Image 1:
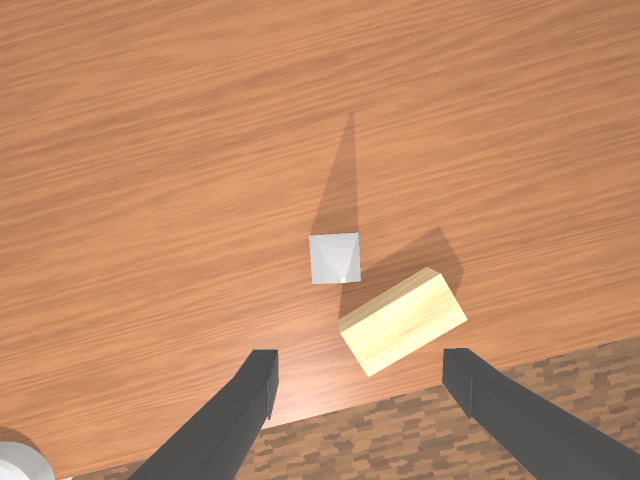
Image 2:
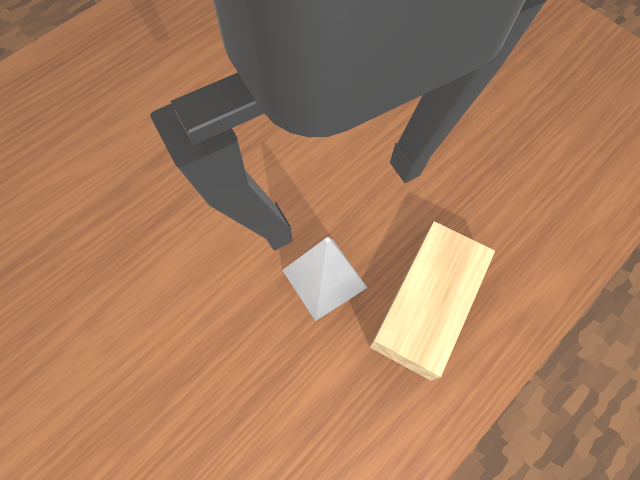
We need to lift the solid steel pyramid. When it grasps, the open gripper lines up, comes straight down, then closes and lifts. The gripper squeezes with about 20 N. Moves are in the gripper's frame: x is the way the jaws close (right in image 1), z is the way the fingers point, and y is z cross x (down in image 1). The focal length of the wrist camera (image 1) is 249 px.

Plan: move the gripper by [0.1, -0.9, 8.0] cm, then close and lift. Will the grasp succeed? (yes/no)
yes

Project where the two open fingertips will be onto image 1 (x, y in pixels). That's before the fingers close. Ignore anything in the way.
[298, 281] and [385, 281]

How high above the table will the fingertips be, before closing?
7.4 cm
